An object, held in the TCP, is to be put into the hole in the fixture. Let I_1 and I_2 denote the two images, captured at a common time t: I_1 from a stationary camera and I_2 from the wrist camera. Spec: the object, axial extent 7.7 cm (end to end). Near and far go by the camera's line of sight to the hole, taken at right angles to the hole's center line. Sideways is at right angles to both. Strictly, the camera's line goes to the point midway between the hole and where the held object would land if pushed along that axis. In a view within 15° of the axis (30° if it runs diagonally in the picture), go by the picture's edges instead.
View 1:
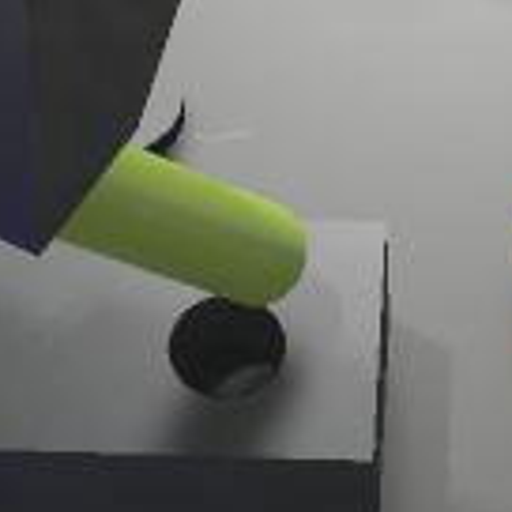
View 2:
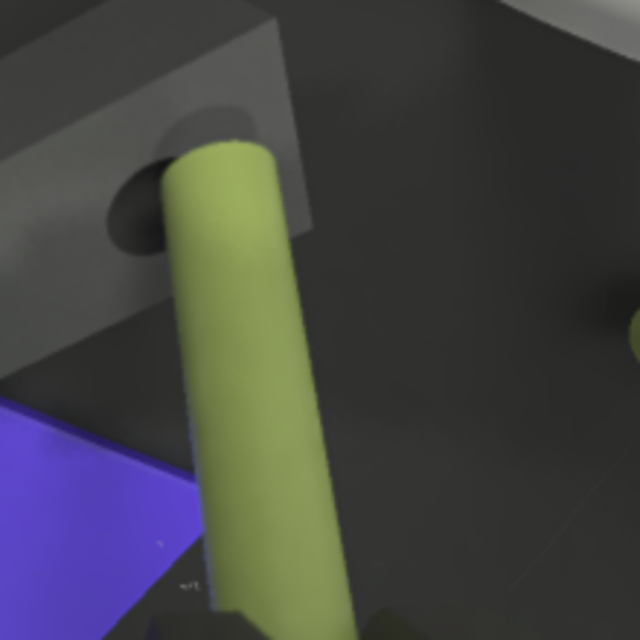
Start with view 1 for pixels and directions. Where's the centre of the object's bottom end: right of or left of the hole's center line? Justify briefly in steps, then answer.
Leading end at (260, 254), hole at (227, 346)
Gap along the axis ≈ 8.1 mm
Pushed straight in, it lands at (264, 293)
Its miss has a component of 42.7 px right
Scale that way ≈ 10.16 px/mm
Offset = 42.7 / 10.16 = 4.2 mm
Answer: right
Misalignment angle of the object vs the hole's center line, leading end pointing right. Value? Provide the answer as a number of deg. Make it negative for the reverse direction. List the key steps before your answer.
Leading end at (260, 254)
30 mm back along its center line: (107, 196)
If it were straight, that would be at (243, 94)
The difference has a component of 146.8 px left
At about 11.22 px/mm, that's 146.8 / 11.22 = 13.1 mm
Its back end leans asin(13.1 / 30) = 26° that way, so its leading end points right
Answer: 26
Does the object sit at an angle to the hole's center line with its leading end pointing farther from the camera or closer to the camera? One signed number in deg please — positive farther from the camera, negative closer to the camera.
15
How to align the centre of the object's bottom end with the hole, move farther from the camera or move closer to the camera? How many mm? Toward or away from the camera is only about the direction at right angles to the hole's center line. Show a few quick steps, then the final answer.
View 1: leading end at (260, 254), hole at (227, 346)
View 2: leading end at (217, 177), hole at (159, 207)
Let g be the gap along the axis, d the offset away from view 1's camera, and s the offset to the right in view 1
s ≈ 4.2 mm
In view 1 it looks 8.5 mm out along the axis: 0.46 g + 0.89 d - 0.01 s = 8.5
In view 2 it looks 1.8 mm out along the axis: 0.62 g - 0.75 d + 0.21 s = 1.8
Solving: g = 8.1 mm, d = 5.4 mm
Answer: closer, 5.4 mm
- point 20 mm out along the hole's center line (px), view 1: (214, 248)
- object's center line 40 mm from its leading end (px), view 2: (269, 534)
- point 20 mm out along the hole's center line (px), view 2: (258, 293)
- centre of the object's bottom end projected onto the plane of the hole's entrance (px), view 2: (177, 147)
